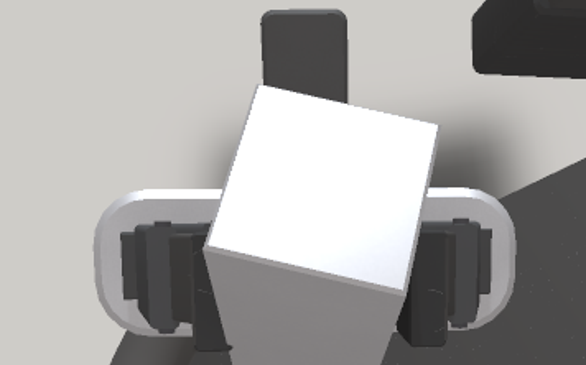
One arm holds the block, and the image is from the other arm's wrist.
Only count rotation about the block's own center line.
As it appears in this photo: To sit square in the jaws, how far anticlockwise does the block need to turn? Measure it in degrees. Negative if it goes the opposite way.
15.0
